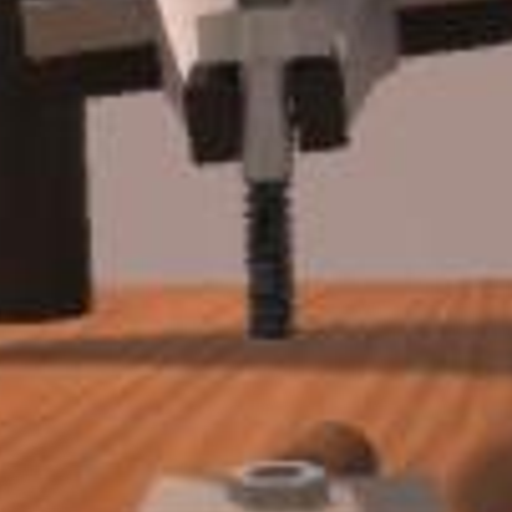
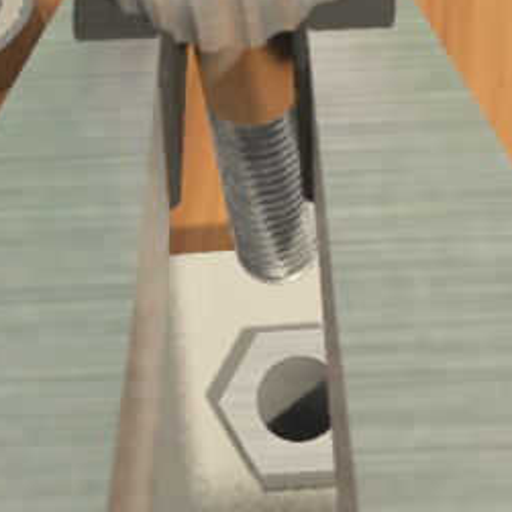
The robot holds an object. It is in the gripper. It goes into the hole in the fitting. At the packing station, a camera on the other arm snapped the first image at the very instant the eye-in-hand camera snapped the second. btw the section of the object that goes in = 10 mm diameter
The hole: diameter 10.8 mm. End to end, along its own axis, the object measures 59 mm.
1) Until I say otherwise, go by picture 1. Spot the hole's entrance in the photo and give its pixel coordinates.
[276, 472]
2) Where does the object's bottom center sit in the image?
[272, 340]
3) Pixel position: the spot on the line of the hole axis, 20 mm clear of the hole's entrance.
[273, 371]
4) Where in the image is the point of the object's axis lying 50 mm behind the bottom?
[264, 65]
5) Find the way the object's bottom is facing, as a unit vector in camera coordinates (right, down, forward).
[0.05, 0.98, 0.19]
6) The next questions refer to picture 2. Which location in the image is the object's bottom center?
[277, 246]
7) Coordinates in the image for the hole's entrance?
[299, 398]
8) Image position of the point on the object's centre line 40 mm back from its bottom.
[239, 21]
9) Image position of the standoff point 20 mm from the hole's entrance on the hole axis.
[285, 317]
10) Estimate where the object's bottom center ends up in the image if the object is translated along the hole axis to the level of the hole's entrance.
[297, 359]
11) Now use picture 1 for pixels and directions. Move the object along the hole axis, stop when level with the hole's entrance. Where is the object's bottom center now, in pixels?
[276, 478]
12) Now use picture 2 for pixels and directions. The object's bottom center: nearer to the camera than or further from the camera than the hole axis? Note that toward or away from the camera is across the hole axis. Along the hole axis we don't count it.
Further
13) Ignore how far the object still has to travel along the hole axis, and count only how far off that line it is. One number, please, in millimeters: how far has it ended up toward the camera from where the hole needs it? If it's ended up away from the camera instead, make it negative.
-5 mm
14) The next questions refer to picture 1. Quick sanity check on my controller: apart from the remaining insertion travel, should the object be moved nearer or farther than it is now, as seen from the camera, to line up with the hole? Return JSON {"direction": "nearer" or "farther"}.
{"direction": "farther"}
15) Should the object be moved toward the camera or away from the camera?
away from the camera
